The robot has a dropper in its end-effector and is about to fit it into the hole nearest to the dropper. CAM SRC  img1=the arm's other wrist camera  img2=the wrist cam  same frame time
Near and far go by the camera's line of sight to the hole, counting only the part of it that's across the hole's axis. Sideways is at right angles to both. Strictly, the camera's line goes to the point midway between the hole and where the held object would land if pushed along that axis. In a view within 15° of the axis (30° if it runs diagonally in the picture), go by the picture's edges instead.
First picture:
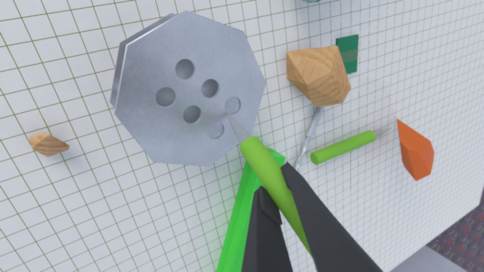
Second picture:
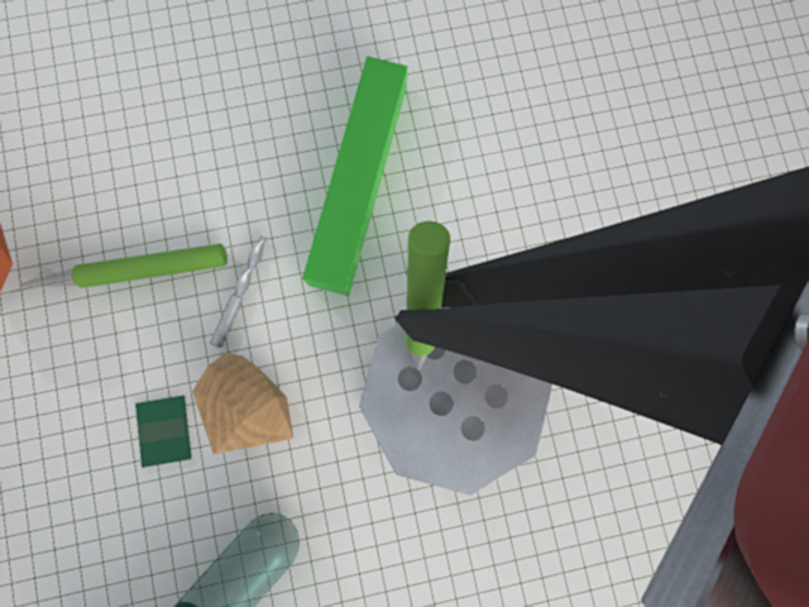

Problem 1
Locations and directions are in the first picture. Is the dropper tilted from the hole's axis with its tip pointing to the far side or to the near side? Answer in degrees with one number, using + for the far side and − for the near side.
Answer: -11.1

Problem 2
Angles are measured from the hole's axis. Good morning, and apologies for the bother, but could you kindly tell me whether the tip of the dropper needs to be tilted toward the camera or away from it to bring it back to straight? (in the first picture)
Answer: Away

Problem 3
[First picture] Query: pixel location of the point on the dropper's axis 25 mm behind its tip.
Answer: (246, 139)

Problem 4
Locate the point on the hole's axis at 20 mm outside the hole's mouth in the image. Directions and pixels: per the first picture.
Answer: (249, 113)

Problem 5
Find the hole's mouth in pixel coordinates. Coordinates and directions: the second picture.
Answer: (410, 378)

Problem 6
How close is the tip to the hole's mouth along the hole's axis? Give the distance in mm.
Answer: 0 mm

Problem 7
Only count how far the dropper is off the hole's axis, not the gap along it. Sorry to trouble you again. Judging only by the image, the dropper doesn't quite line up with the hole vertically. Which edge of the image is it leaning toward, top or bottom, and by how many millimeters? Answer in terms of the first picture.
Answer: Bottom, 6 mm

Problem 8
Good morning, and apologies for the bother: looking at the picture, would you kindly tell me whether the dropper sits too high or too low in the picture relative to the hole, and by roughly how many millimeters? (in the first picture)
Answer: Too low, by 6 mm

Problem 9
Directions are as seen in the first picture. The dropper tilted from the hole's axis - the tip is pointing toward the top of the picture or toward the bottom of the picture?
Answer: Up

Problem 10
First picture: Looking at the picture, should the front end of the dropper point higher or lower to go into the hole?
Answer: lower

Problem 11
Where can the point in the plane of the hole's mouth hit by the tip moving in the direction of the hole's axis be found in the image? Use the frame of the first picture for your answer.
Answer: (227, 113)

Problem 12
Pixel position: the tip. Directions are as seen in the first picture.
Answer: (227, 114)

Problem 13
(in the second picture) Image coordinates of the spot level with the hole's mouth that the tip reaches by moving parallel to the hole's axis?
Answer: (418, 368)

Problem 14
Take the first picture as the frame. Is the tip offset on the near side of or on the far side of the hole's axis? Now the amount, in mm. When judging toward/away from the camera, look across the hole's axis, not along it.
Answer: Near side, 1 mm

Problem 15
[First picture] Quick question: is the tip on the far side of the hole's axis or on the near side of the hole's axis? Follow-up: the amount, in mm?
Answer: Near side, 1 mm

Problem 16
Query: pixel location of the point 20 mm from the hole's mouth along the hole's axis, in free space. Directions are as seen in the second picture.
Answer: (411, 379)

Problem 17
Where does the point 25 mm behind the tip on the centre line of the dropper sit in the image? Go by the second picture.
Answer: (420, 346)

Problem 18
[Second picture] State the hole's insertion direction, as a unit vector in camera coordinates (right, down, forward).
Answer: [-0.02, 0.13, 0.99]

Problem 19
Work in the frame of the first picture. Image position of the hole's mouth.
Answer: (232, 105)

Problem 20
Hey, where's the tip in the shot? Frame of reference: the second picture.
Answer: (418, 368)

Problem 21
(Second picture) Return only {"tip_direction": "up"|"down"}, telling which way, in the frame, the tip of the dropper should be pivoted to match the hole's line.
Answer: {"tip_direction": "up"}
